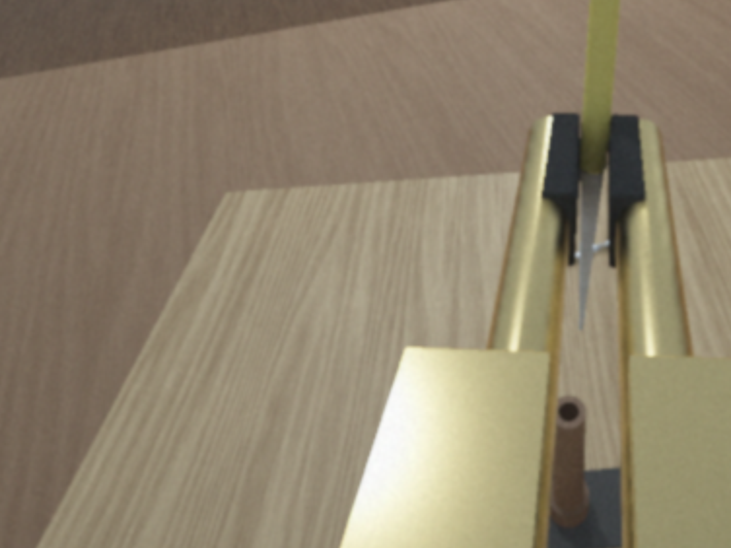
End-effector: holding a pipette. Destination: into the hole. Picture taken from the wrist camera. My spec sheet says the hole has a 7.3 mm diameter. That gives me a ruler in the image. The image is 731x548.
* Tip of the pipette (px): (580, 329)
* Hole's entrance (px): (568, 411)
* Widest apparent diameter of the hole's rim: 21 px
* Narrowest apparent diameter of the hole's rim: 20 px
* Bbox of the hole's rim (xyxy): [558, 401, 579, 421]
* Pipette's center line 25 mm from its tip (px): (586, 259)
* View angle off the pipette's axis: 51°
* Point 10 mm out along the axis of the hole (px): (568, 394)
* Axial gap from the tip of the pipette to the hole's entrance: 41.0 mm
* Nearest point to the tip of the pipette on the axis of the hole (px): (568, 334)
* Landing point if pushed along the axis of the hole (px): (579, 406)
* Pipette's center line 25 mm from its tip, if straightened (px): (581, 272)
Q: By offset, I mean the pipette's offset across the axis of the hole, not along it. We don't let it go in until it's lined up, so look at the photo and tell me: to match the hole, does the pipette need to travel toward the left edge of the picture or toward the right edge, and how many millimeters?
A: Toward the left edge, 3.7 mm
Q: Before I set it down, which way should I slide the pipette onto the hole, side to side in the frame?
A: Left
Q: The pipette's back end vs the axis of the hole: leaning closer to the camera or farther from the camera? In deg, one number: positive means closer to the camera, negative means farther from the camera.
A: -13
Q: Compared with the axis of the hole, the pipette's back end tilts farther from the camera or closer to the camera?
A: Farther
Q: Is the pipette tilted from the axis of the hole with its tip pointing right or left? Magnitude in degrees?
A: 3° left
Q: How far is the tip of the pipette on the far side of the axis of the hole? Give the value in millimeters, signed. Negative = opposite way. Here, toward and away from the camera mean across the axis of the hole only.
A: 1.9
